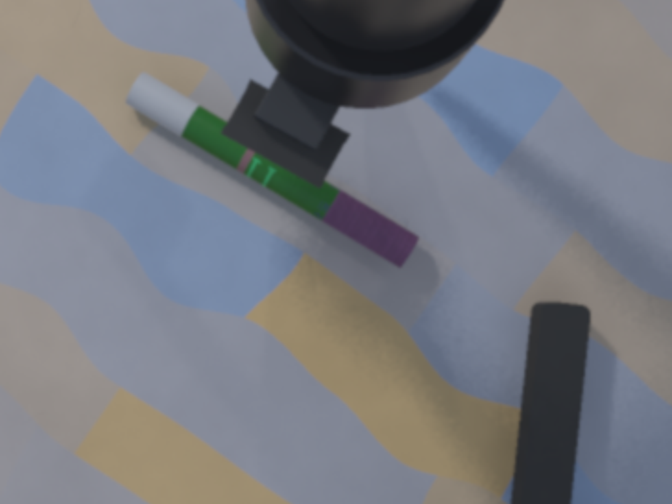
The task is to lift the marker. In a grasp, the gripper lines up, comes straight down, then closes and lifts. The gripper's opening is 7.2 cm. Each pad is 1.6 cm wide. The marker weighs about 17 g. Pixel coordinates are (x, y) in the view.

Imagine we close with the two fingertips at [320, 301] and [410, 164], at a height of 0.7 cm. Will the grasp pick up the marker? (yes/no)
yes
